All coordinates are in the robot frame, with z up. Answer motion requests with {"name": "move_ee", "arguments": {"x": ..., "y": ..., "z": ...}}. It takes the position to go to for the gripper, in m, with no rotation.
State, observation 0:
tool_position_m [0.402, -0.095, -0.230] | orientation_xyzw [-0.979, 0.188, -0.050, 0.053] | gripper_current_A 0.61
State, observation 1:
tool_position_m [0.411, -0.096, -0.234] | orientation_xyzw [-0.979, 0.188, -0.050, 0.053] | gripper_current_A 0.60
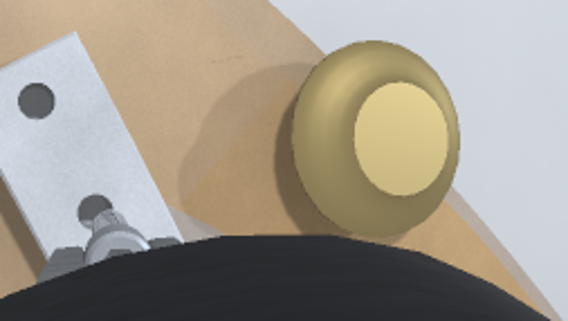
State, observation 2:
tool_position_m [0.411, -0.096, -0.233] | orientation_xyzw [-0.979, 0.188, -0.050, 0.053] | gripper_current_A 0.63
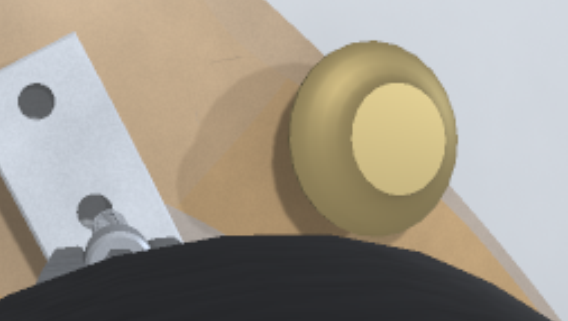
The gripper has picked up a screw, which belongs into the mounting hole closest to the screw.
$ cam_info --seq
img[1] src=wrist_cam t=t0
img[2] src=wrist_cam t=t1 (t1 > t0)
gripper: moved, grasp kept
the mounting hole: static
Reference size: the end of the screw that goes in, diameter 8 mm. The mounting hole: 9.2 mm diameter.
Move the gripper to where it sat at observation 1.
{"name": "move_ee", "arguments": {"x": 0.411, "y": -0.096, "z": -0.234}}
